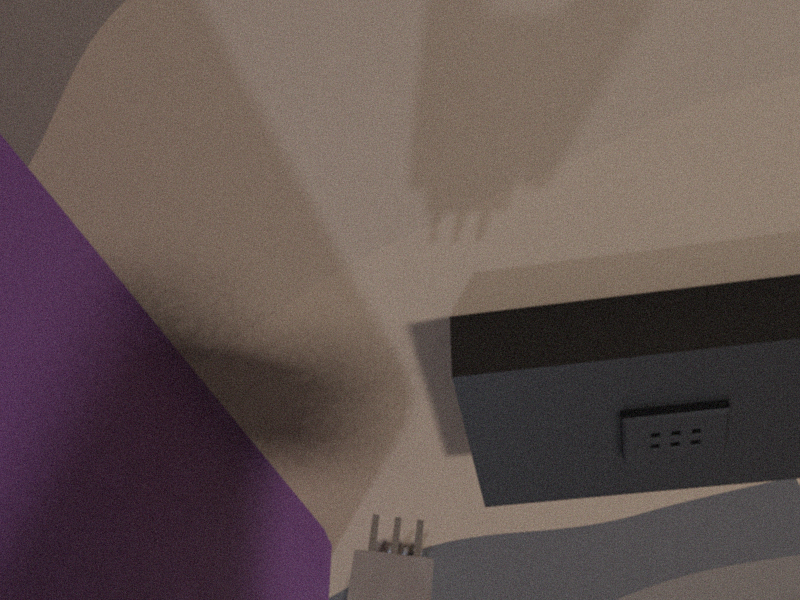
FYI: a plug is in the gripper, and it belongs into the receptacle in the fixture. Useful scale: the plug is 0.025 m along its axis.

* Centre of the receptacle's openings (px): x=675, y=439
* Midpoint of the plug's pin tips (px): x=397, y=525
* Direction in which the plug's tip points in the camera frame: [0.09, -0.64, 0.76]
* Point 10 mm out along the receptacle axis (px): x=691, y=509
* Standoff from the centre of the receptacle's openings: 14 mm
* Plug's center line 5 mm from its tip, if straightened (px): x=397, y=566

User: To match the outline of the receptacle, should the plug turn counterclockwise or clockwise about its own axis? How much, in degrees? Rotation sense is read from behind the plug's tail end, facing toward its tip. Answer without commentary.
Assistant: Counterclockwise, 14.8°

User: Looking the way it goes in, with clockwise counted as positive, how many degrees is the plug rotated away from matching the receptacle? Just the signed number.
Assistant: +14.8

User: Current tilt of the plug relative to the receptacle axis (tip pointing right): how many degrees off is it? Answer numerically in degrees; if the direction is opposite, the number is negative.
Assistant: 3.5

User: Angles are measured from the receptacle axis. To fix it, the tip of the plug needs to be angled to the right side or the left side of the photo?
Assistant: It needs to be angled to the left side.

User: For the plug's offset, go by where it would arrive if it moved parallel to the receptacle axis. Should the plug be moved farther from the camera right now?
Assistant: Yes

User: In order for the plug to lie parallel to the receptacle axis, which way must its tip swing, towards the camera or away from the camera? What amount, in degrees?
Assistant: Towards, 8.9°

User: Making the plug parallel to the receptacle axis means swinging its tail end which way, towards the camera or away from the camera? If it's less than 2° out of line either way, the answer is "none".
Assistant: Away

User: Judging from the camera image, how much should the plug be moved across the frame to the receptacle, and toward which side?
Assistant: 34 mm toward the right

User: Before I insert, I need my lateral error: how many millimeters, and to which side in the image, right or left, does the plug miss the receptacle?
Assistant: 34 mm, left
